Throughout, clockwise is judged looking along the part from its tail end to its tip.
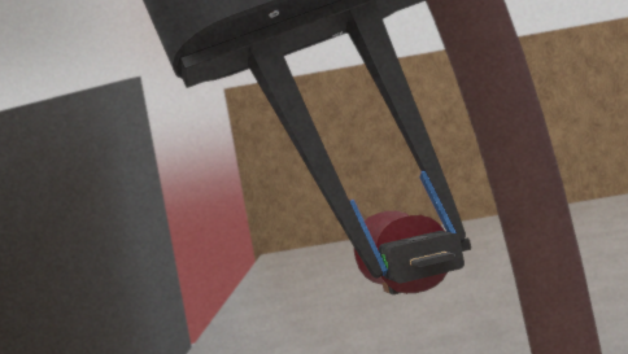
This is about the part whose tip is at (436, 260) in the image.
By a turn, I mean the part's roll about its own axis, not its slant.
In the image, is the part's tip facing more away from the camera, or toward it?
Toward
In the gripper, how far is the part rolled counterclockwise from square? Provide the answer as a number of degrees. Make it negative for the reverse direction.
9
